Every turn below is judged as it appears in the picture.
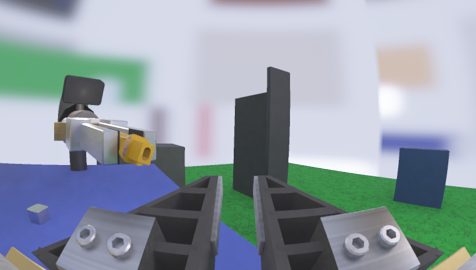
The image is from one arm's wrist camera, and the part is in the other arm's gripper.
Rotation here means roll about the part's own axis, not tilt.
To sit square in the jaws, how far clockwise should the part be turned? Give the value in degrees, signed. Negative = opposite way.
-19
